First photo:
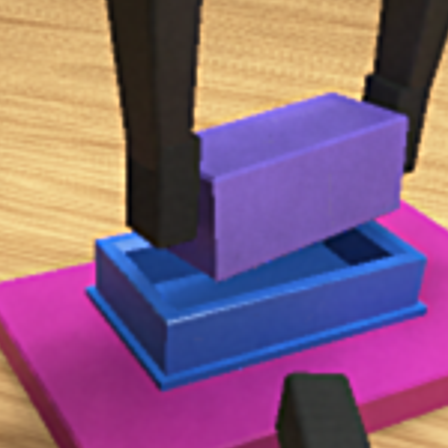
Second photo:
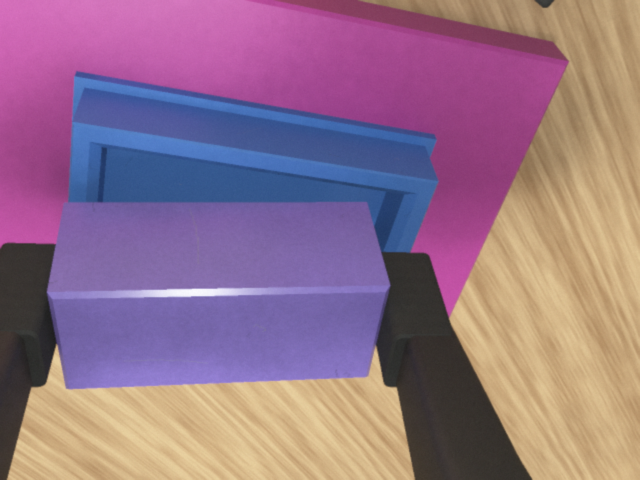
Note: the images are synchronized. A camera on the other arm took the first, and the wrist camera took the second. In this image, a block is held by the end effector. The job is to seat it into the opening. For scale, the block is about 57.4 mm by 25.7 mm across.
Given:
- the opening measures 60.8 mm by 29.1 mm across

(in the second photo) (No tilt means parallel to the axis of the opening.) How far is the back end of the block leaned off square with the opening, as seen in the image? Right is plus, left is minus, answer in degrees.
3°
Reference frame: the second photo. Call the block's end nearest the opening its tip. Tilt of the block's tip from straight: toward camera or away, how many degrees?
Toward, 5°
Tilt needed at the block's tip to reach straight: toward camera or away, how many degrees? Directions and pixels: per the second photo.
Away, 5°
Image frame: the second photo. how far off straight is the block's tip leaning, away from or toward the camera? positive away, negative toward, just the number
-5°
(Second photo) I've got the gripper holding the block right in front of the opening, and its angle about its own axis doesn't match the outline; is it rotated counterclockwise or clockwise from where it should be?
It's rotated 8° counterclockwise from where it should be.
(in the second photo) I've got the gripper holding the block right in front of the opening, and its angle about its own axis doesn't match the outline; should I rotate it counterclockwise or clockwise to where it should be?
Rotate it 8° clockwise.
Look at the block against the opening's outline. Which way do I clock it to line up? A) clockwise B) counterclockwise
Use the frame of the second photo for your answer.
A
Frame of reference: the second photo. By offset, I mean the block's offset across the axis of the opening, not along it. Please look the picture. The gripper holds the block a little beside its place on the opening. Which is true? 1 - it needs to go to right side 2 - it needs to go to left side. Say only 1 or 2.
1
